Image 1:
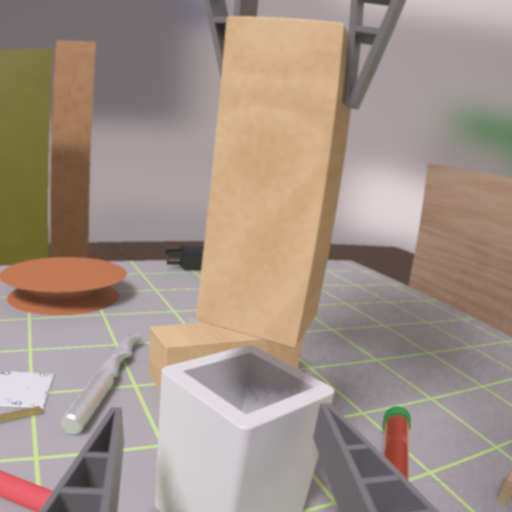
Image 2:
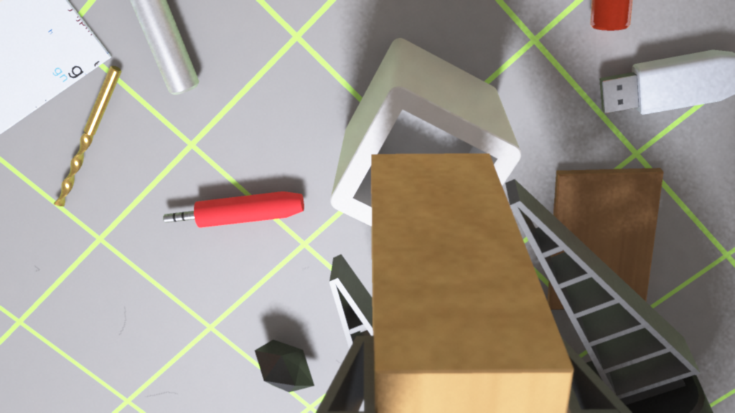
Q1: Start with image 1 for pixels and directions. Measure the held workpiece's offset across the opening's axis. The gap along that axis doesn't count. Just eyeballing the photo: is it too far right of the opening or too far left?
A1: It's too far right.
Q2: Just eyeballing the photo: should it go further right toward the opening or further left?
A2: It should go further left.
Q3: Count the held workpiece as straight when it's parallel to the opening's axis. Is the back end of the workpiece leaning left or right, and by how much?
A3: Right, 2°
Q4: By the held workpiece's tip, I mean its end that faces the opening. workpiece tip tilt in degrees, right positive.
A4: -2
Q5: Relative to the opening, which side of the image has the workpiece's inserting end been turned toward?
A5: Left
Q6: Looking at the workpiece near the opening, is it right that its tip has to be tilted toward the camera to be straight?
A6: Yes
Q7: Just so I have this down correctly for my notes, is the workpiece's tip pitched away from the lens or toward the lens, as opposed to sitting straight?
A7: Away
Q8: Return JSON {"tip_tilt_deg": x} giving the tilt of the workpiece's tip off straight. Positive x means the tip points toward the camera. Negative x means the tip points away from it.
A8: {"tip_tilt_deg": -2}
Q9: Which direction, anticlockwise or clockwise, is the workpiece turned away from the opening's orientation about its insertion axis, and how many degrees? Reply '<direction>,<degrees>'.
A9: anticlockwise,28
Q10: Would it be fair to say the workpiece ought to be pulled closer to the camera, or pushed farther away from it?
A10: pulled
